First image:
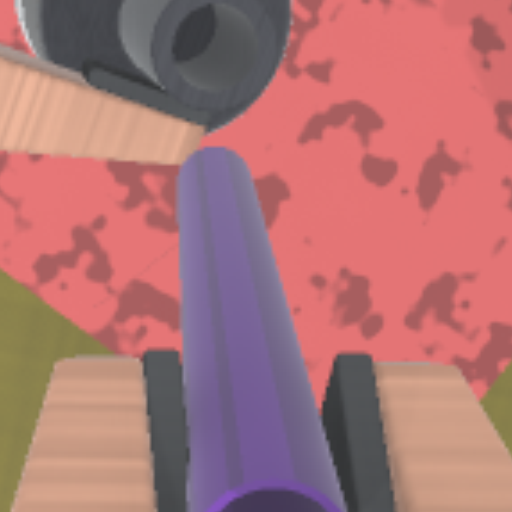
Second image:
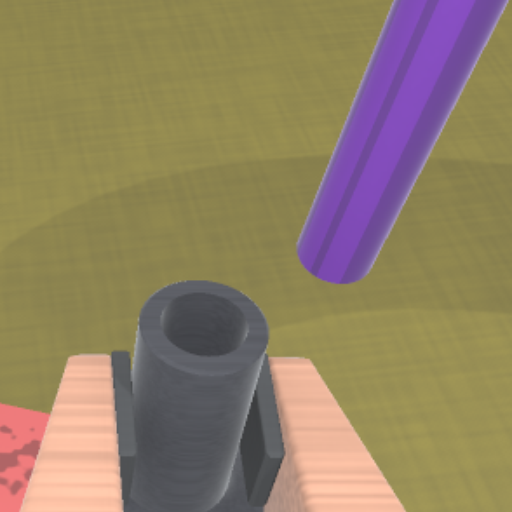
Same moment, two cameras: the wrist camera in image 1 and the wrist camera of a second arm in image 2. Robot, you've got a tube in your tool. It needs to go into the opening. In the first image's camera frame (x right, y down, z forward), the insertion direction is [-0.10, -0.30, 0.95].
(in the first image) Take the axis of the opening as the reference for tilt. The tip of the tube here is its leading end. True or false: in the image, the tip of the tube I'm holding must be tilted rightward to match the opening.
False
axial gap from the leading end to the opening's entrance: 7.9 mm
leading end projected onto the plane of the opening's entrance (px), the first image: [203, 172]
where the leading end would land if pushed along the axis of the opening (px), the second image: [319, 300]
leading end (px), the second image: [334, 253]
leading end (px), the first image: [214, 183]
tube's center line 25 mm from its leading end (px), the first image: [219, 216]
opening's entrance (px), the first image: [215, 47]
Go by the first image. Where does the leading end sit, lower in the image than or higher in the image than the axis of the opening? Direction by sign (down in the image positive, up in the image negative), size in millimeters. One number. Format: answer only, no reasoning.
15.3
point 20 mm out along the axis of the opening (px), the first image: [245, 67]
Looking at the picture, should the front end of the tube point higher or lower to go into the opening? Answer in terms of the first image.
higher
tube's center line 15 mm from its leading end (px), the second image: [375, 162]
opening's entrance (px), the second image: [204, 323]
